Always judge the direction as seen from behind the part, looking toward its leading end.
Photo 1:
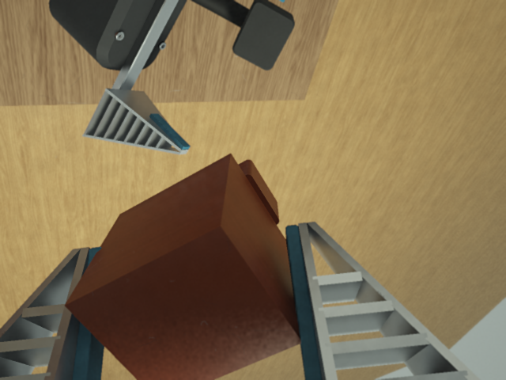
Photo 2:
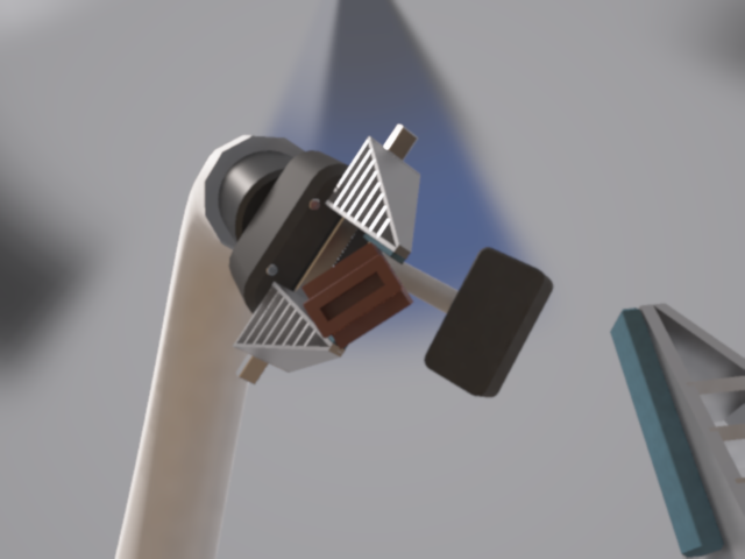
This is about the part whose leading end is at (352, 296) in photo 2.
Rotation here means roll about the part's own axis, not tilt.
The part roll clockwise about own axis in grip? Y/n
No
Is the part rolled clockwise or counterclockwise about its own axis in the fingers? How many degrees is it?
Counterclockwise, 23°
